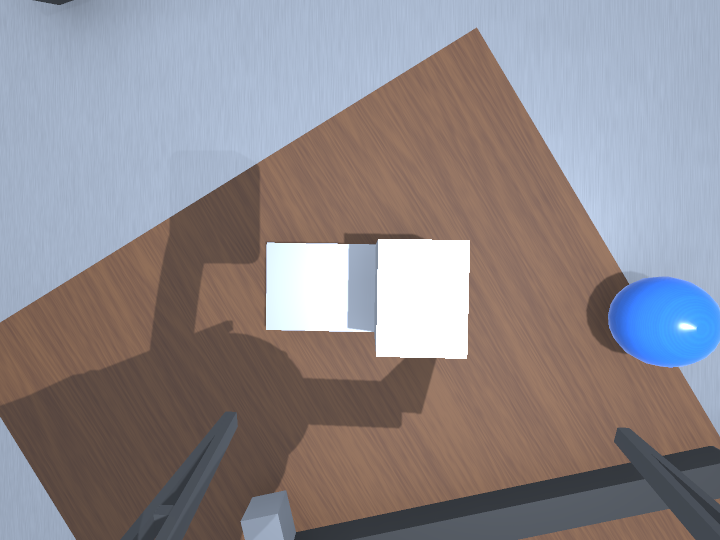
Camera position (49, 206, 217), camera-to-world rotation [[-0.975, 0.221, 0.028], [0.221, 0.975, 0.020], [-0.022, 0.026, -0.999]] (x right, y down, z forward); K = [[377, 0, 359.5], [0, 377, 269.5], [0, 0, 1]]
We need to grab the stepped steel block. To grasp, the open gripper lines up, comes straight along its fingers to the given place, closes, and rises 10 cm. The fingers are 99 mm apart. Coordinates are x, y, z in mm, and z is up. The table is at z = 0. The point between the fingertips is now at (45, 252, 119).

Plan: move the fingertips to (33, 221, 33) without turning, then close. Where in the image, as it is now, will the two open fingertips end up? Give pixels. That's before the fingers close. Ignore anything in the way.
(305, 278) and (509, 285)

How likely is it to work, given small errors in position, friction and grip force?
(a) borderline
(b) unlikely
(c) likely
c

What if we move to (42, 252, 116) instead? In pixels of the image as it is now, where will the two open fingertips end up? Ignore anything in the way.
(250, 414) and (620, 429)

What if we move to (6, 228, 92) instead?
(359, 290) and (662, 300)

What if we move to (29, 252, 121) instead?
(295, 409) and (684, 424)

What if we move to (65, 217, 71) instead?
(210, 292) and (464, 300)

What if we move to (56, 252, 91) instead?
(235, 390) and (528, 402)

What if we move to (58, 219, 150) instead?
(64, 329) and (618, 349)

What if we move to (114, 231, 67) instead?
(103, 352) and (347, 361)
